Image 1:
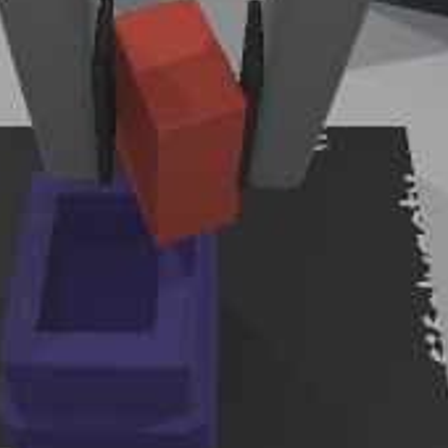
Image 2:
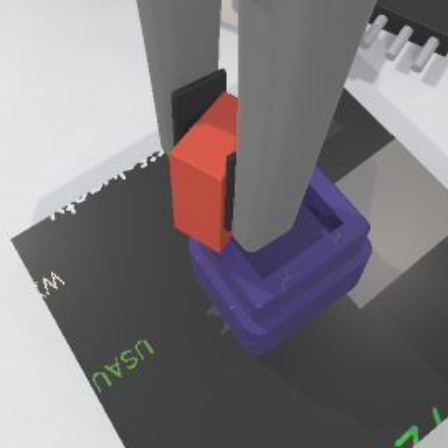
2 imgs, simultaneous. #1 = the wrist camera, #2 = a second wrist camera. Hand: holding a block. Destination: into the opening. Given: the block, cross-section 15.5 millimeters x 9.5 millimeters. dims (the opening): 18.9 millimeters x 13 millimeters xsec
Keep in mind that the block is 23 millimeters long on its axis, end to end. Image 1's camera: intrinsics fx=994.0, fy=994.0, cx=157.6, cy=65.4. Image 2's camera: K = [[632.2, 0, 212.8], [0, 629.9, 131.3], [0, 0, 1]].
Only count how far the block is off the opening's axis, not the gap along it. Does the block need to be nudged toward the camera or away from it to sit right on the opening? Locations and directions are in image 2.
Toward it

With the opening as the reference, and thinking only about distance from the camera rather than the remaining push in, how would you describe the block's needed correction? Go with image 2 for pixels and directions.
Closer to the camera

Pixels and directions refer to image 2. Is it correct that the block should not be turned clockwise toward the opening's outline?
No

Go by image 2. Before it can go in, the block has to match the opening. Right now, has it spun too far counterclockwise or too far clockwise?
counterclockwise

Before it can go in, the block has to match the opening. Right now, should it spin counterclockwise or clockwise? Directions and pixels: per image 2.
clockwise

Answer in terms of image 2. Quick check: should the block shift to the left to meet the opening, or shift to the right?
It should shift to the right.

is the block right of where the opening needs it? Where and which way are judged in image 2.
no

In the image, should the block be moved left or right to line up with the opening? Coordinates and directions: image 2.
Right

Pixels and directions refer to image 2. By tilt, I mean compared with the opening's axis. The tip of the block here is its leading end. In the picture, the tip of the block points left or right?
left

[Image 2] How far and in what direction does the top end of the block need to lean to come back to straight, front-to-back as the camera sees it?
7° toward the camera

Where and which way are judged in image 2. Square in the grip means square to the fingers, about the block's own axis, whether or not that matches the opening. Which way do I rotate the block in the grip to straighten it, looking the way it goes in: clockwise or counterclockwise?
clockwise

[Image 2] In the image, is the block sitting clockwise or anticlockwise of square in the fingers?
anticlockwise

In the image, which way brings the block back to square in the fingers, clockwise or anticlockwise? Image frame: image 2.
clockwise
